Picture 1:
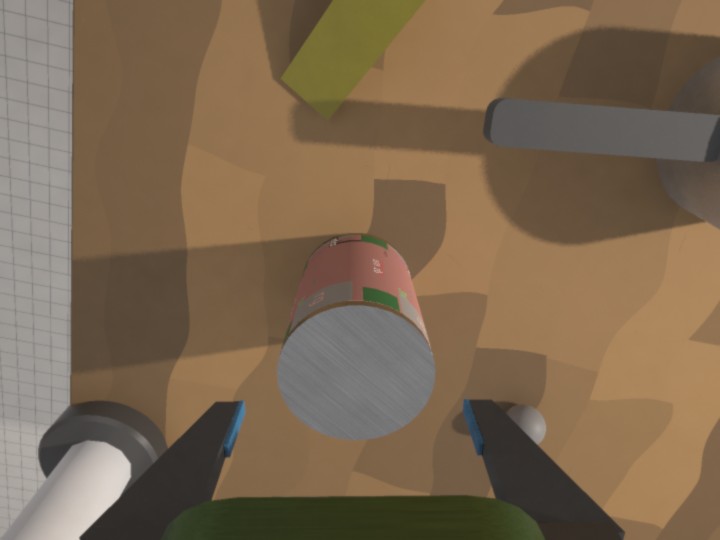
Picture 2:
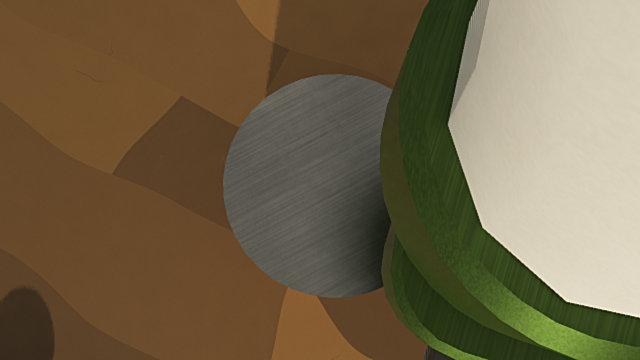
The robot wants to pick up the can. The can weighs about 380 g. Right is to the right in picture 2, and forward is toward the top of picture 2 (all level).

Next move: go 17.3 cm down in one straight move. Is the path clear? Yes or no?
No
